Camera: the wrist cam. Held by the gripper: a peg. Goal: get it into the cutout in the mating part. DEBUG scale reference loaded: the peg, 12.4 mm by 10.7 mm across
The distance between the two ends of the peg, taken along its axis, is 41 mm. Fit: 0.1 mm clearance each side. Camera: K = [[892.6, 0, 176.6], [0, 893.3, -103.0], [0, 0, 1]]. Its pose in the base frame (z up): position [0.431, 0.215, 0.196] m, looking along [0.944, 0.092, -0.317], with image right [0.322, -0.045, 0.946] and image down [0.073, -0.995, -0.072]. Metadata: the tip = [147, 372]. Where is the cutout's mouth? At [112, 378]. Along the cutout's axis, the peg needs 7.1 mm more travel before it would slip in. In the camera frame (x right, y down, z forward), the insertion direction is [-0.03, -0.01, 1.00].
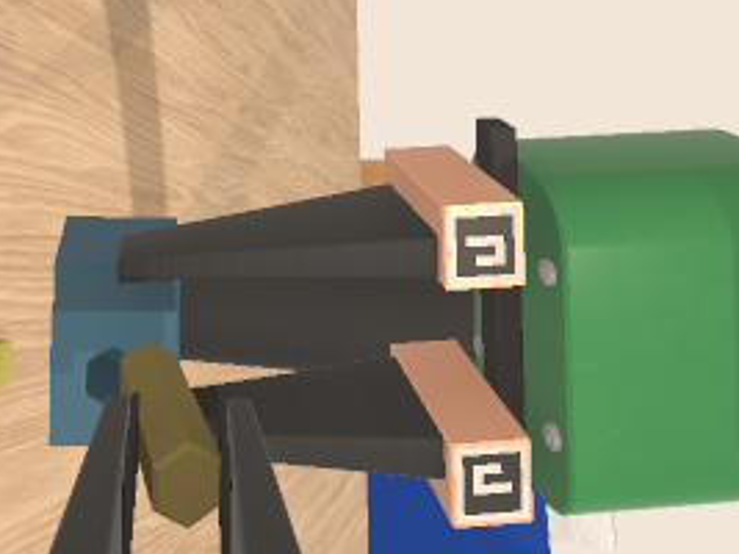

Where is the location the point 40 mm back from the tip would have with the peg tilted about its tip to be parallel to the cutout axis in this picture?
[146, 517]
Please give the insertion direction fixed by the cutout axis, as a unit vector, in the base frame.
[0.93, 0.10, -0.34]
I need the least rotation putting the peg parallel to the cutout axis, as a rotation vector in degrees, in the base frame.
[3, -9, 5]
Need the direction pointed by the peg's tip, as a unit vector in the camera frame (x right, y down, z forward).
[-0.18, 0.10, 0.98]
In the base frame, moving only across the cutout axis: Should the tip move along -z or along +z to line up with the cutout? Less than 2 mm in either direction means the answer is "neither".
-z
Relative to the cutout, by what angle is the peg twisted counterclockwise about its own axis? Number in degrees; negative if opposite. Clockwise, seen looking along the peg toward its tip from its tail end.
0.0
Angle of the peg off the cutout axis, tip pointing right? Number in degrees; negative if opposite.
-8.6
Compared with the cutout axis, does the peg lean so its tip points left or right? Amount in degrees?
Left, 8.6°
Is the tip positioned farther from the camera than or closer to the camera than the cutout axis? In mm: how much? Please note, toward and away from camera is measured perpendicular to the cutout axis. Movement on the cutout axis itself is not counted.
Closer, 5.4 mm
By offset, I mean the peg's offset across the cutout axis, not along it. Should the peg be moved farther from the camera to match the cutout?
Yes
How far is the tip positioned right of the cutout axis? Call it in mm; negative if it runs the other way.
+6.7
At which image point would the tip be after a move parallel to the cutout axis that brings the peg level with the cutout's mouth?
[147, 353]
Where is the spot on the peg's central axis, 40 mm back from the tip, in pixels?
[187, 484]
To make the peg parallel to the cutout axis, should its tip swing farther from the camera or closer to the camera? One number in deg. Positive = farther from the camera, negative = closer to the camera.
-6.7
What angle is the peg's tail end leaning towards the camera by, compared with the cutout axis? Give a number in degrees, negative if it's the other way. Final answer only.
+6.7
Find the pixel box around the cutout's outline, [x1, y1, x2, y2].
[85, 349, 140, 408]
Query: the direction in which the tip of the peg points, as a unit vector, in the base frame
[0.87, 0.00, -0.49]
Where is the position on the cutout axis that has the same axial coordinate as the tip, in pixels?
[111, 398]
